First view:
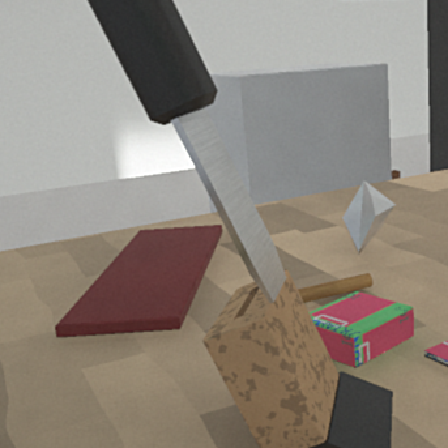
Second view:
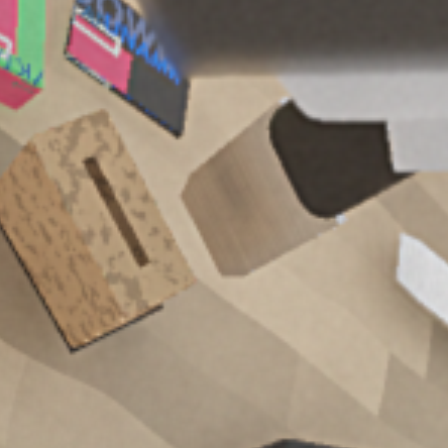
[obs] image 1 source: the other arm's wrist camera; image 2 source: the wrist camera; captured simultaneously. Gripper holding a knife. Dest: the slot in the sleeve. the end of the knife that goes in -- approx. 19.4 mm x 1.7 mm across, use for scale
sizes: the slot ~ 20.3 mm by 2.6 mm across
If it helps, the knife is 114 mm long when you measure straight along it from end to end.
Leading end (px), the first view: (278, 290)
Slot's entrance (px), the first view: (248, 301)
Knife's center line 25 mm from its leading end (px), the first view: (228, 191)
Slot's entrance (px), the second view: (116, 212)
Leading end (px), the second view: (202, 236)
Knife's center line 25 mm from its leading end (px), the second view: (261, 197)
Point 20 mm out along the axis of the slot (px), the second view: (157, 178)
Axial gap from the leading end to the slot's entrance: 3 mm
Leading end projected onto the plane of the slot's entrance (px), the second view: (197, 240)
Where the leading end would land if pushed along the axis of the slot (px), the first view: (283, 299)
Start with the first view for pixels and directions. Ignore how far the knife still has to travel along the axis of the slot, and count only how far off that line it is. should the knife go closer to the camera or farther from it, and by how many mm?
farther from the camera, 13 mm
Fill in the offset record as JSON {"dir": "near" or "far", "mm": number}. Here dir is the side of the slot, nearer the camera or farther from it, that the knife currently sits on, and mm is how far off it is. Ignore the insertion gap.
{"dir": "near", "mm": 13}
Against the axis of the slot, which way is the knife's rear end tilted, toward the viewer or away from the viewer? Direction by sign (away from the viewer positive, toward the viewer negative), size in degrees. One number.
1
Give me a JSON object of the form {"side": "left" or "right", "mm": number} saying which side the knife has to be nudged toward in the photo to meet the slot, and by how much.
{"side": "left", "mm": 8}
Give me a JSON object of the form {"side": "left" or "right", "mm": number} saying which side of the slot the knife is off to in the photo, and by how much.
{"side": "right", "mm": 8}
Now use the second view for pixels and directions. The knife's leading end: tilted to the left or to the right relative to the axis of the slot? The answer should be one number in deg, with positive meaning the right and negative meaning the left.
1
